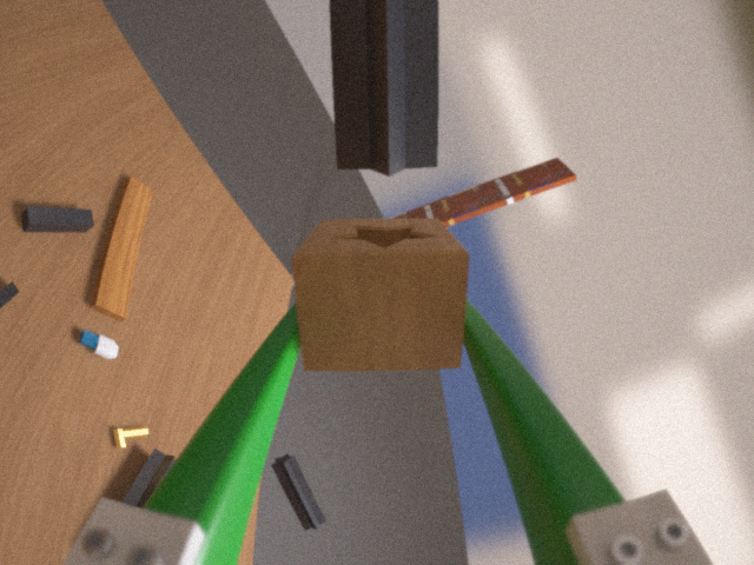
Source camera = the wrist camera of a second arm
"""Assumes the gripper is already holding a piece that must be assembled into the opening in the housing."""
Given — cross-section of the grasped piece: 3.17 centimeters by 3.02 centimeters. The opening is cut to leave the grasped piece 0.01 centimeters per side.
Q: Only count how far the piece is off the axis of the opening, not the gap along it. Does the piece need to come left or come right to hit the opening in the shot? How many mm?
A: Left, 1.1 mm

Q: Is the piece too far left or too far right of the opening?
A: right

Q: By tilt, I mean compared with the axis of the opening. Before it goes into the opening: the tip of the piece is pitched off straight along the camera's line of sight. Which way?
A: Away from the lens

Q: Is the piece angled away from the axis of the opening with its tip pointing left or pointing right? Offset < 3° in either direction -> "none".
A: none

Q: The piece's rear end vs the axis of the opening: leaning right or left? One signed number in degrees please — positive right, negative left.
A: 0.1

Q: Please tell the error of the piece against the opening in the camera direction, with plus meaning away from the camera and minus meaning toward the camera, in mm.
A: +5.7 mm

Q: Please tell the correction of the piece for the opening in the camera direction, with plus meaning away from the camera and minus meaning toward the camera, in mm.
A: -5.7 mm

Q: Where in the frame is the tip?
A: [386, 164]

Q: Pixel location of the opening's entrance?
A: [384, 233]

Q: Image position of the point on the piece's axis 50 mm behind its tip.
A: [383, 12]

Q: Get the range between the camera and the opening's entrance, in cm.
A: 12.0 cm

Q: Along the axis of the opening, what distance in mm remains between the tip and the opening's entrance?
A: 22.2 mm

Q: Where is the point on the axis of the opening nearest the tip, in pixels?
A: [383, 164]

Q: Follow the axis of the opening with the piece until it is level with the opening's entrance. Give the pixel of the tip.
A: [387, 229]
